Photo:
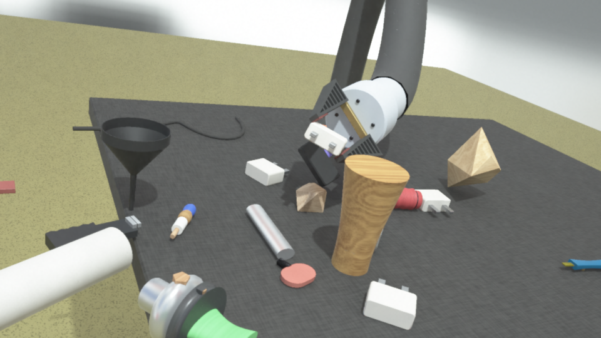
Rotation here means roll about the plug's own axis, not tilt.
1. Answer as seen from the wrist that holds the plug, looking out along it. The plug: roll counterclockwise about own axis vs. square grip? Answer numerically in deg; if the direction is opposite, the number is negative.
-28.3

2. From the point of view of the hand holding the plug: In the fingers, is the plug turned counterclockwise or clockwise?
Clockwise

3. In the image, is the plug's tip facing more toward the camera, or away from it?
Toward

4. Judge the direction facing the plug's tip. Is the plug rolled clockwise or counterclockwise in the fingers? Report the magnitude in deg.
28.3° counterclockwise
